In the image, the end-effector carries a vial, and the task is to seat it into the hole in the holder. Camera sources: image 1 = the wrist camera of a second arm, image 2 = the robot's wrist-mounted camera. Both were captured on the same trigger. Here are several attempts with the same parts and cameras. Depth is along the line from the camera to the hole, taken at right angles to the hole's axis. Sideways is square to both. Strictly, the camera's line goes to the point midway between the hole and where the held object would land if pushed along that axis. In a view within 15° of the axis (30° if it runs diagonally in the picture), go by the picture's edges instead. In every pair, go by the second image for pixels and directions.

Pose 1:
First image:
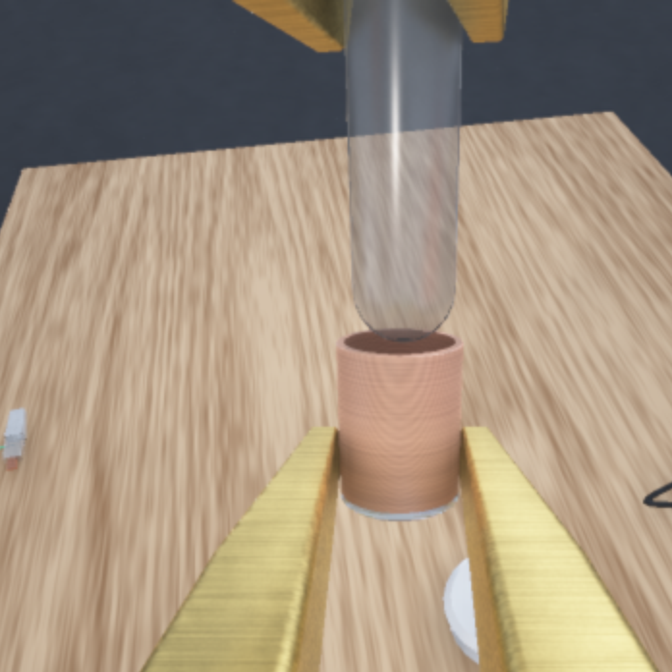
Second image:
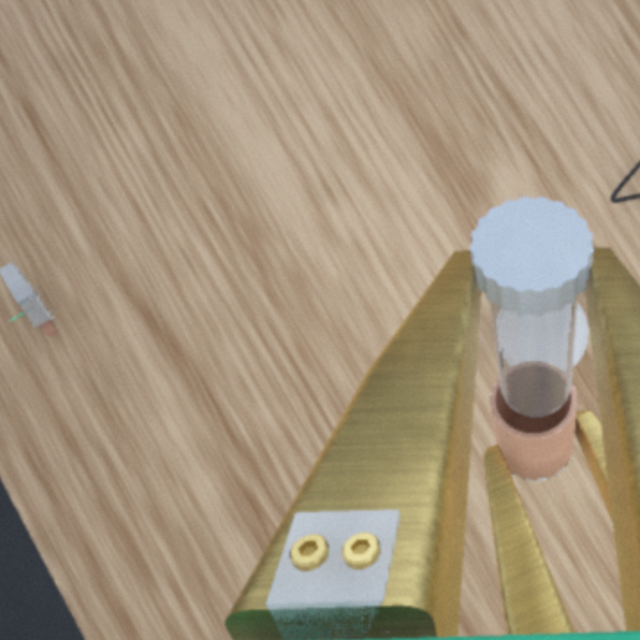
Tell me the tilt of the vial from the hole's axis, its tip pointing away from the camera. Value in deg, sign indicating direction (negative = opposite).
0
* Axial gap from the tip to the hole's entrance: 0.2 mm

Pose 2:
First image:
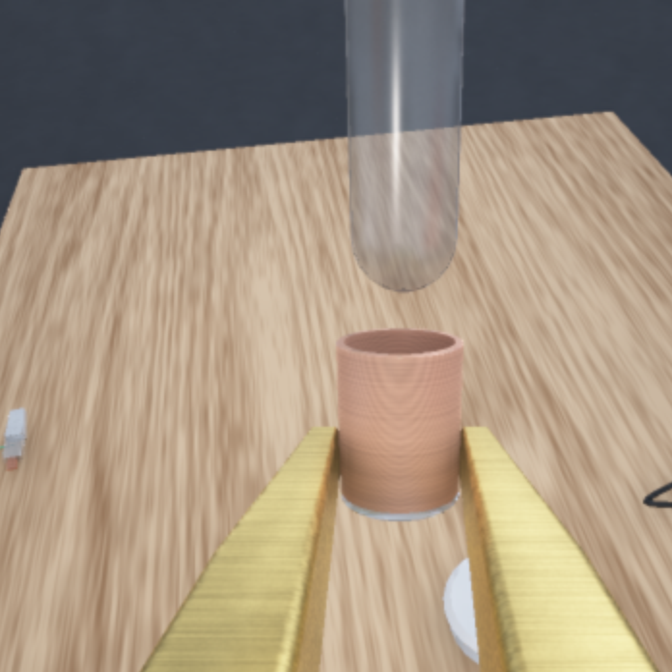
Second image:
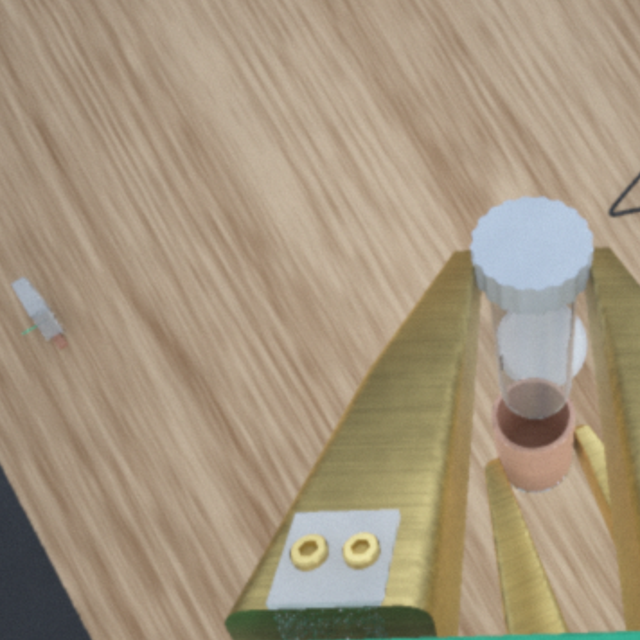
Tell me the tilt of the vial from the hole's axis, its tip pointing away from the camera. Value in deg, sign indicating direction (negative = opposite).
0
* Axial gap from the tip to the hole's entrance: 13.6 mm

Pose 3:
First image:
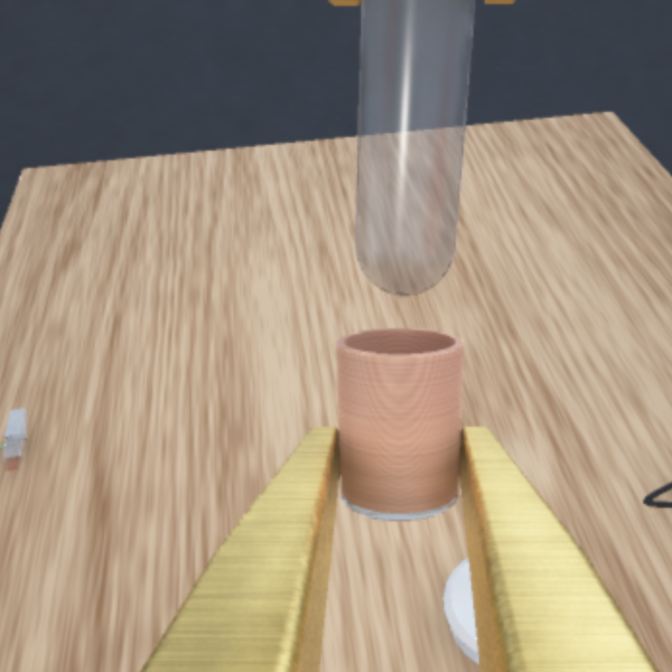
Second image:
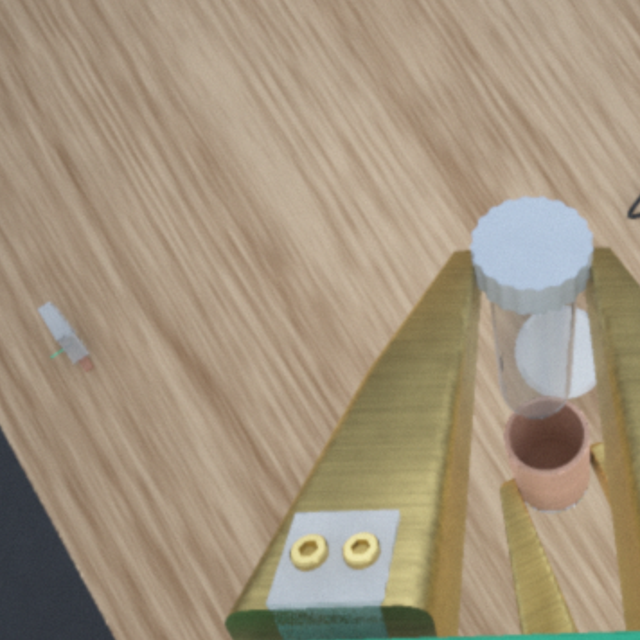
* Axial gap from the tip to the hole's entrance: 10.7 mm

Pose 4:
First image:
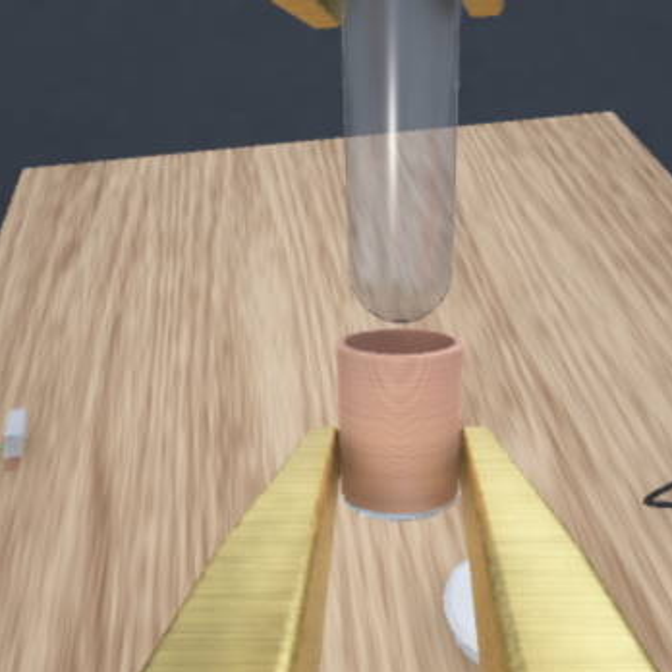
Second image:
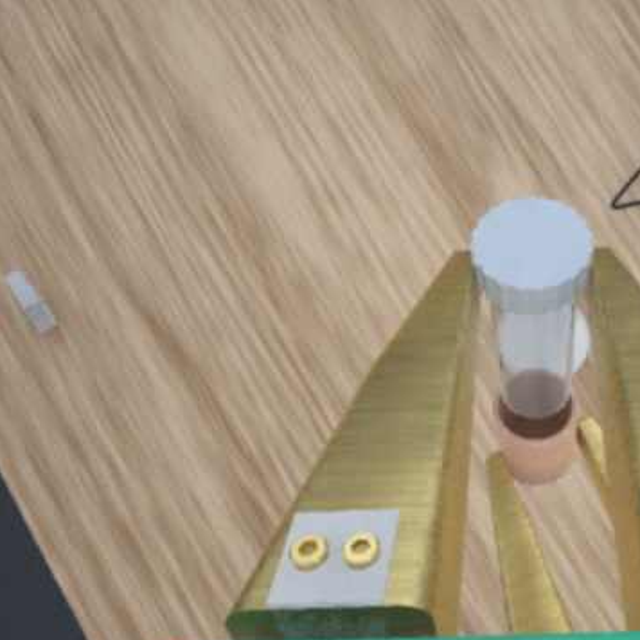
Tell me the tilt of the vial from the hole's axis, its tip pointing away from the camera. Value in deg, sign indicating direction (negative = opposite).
0
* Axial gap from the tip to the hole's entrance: 5.3 mm

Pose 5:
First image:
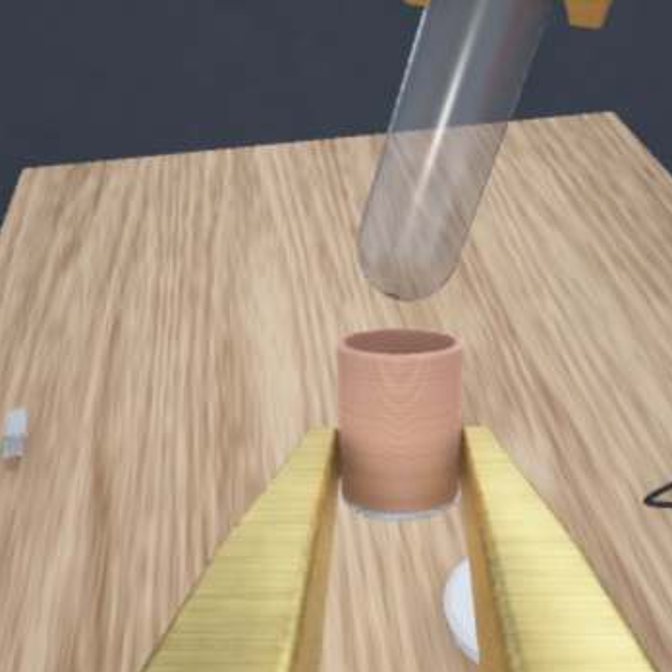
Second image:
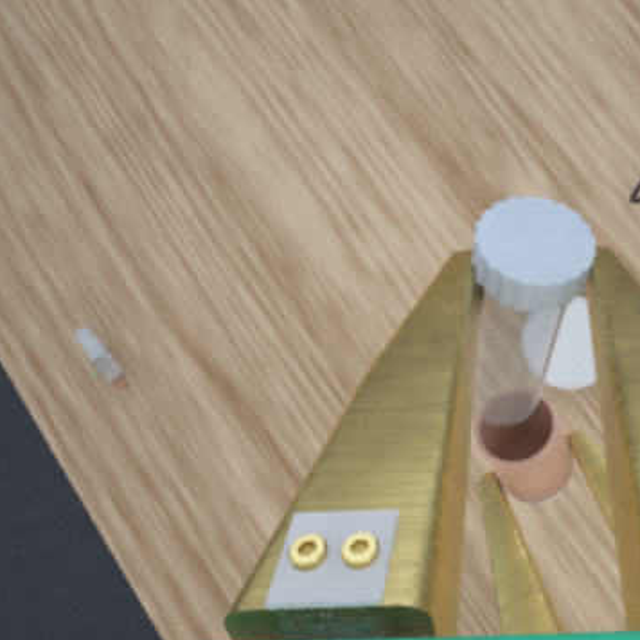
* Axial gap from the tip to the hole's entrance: 11.2 mm
